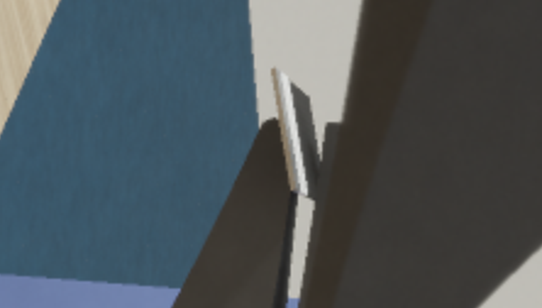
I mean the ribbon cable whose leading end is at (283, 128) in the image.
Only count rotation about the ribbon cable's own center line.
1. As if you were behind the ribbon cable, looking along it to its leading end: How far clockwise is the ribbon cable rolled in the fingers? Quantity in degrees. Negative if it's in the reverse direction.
17

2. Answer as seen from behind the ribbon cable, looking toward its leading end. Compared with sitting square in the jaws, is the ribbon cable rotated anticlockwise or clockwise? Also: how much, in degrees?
Clockwise, 17 degrees

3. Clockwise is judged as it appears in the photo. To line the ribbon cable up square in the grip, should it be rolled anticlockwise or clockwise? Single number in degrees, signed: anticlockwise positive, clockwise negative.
-17
